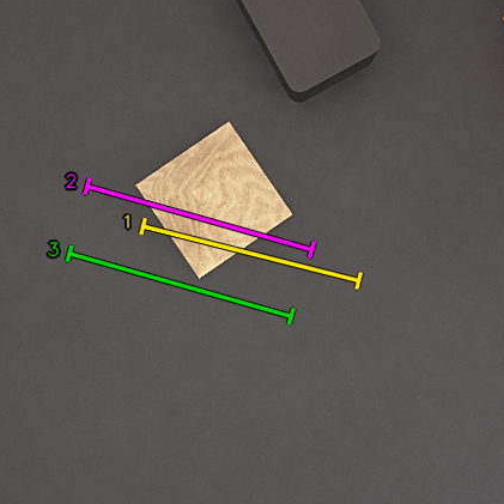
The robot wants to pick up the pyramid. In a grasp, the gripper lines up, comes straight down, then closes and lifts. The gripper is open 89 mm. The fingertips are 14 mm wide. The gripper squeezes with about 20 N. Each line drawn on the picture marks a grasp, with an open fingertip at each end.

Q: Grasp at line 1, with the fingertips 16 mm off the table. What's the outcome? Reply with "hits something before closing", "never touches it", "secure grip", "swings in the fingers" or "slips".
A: slips
